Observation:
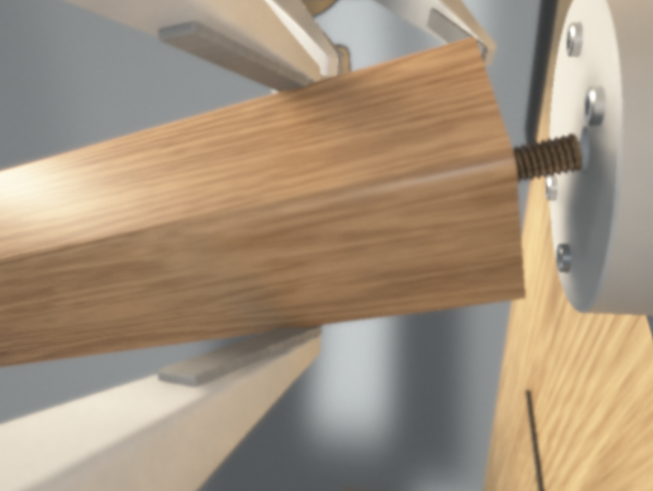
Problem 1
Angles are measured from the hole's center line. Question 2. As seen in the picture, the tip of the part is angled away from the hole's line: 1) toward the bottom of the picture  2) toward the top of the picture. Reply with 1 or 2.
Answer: 2

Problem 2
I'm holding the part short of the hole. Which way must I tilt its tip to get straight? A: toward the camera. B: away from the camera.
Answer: A
